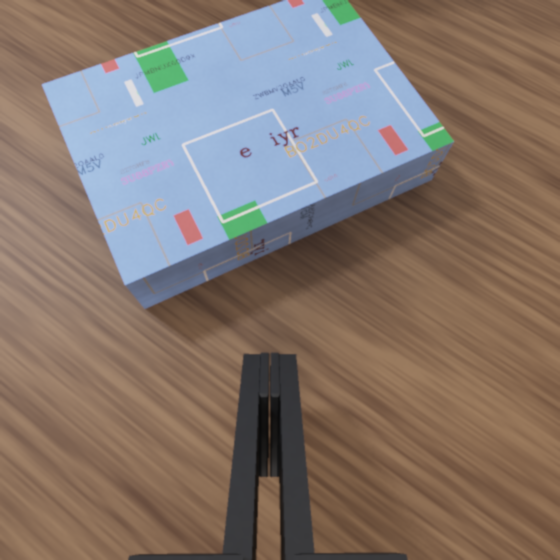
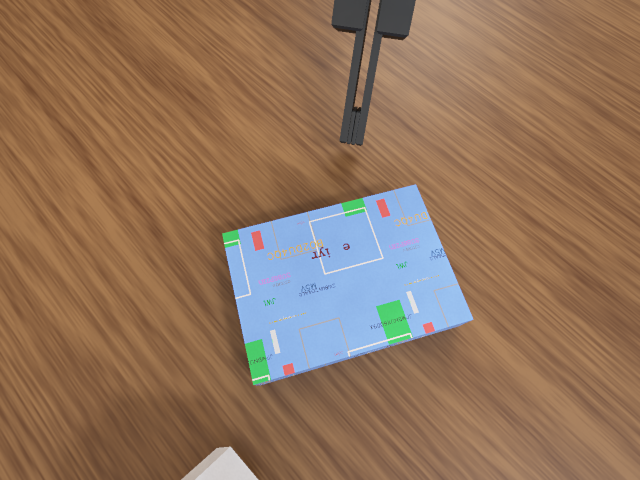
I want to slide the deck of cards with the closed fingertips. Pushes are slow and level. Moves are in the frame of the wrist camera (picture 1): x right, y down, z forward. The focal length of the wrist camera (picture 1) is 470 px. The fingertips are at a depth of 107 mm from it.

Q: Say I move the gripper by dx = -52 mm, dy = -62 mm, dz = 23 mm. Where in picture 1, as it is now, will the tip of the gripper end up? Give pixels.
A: (83, 146)

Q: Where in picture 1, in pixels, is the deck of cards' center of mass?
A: (246, 134)

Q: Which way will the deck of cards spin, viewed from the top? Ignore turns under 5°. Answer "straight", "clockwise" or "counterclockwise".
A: clockwise
